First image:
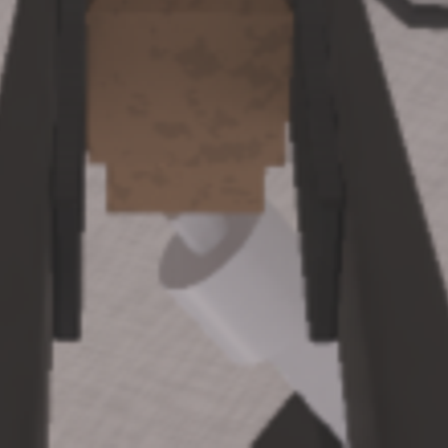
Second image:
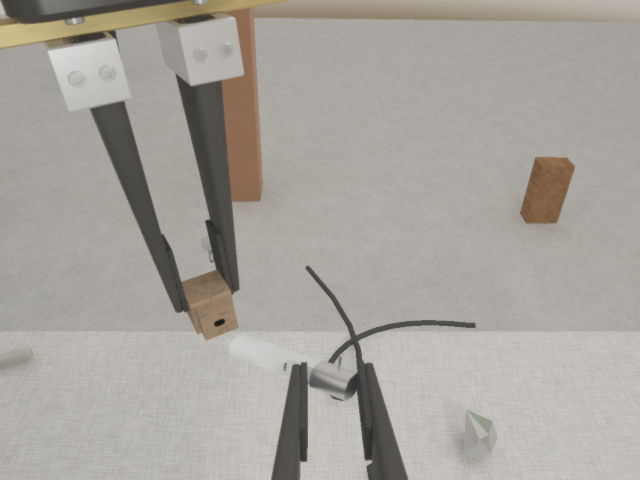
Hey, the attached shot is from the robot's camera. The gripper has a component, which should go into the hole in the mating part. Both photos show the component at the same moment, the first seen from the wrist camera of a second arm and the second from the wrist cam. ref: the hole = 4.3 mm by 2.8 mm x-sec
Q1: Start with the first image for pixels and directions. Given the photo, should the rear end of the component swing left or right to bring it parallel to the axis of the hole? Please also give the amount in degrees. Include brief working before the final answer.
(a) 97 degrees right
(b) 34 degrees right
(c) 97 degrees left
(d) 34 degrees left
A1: Tip at [180, 202]
20 mm back along its center line: [297, 333]
If it were straight, that would be at [177, 360]
The difference has a component of 118.5 px right
At about 10.72 px/mm, that's 118.5 / 10.72 = 11.1 mm
Its rear end leans asin(11.1 / 20) = 34° that way, so its tip points left
=> d
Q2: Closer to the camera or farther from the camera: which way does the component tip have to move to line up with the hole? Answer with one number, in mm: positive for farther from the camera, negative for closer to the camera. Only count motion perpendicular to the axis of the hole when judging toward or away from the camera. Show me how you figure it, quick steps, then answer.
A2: The first image: tip at [180, 202], hole at [183, 161]
The second image: tip at [227, 340], hole at [219, 322]
Let g be the gap along the axis, d the offset away from the first image's camera, and s the offset to the right in the first image
s ≈ -0.2 mm
In the first image it looks 3.5 mm out along the axis: 0.71 g - 0.7 d = 3.5
In the second image it looks 7.1 mm out along the axis: 0.66 g + 0.74 d + 0.12 s = 7.1
Solving: g = 7.7 mm, d = 2.8 mm
=> -2.8
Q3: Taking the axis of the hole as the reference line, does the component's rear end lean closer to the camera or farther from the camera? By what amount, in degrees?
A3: 2 degrees farther
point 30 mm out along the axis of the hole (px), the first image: [179, 402]
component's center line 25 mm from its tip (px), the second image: [285, 361]
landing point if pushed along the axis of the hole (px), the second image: [220, 328]
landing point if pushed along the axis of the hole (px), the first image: [181, 138]
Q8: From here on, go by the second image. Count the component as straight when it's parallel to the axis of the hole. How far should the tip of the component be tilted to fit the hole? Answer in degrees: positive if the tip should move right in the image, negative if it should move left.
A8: +33°
